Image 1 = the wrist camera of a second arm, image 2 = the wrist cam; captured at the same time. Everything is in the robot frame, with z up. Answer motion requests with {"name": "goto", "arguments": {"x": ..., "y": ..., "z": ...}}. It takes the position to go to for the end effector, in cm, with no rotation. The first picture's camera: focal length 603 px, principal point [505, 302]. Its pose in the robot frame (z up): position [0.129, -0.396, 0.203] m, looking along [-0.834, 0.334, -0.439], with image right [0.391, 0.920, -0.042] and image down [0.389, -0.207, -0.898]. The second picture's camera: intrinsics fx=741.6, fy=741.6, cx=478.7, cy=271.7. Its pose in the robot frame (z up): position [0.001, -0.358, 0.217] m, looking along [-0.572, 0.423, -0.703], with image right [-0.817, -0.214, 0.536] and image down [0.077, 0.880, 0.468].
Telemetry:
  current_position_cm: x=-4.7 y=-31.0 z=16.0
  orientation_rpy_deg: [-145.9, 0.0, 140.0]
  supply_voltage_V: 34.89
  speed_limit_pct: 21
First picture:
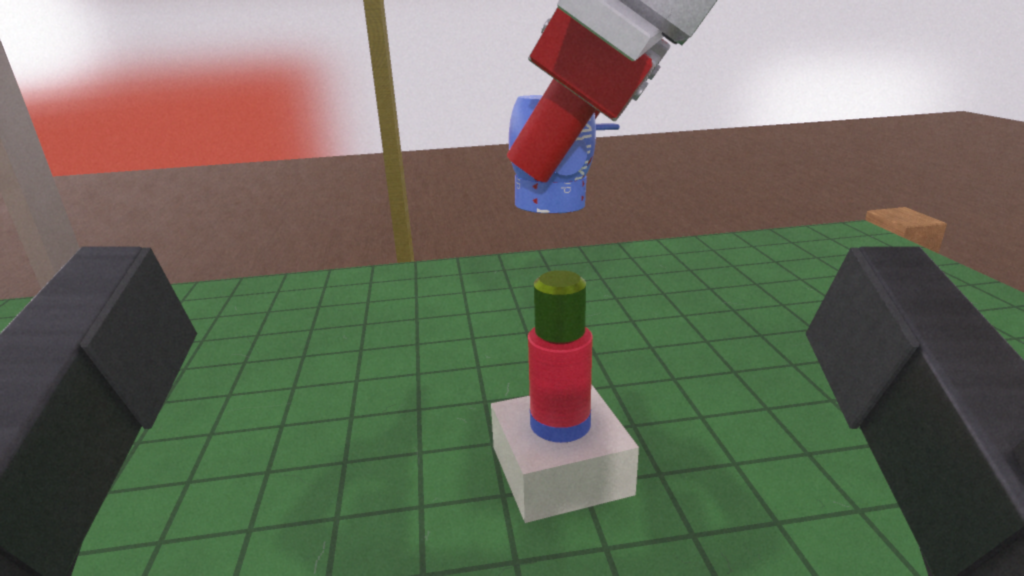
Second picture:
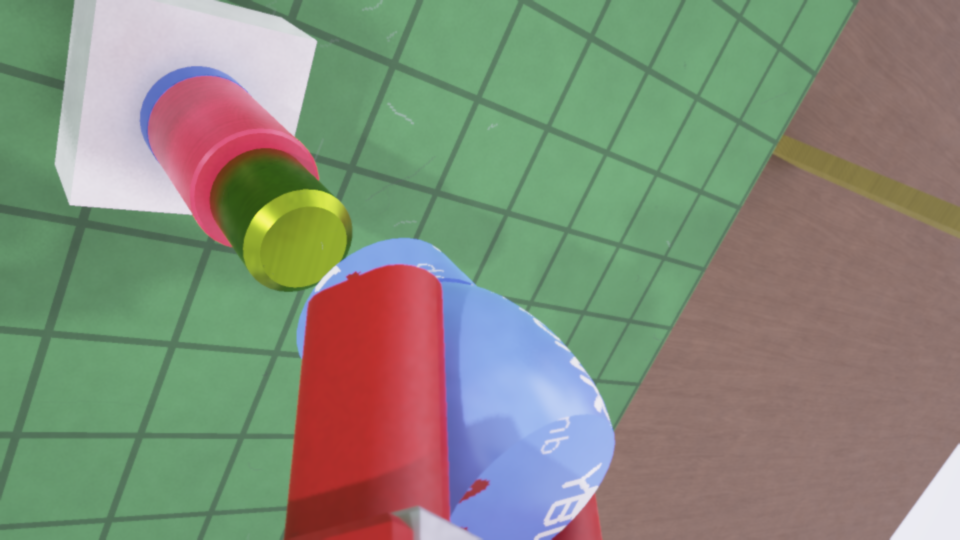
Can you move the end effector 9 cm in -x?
{"name": "goto", "arguments": {"x": -13.7, "y": -31.0, "z": 16.0}}
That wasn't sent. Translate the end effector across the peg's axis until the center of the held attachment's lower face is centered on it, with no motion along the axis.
{"name": "goto", "arguments": {"x": -4.8, "y": -30.6, "z": 16.0}}
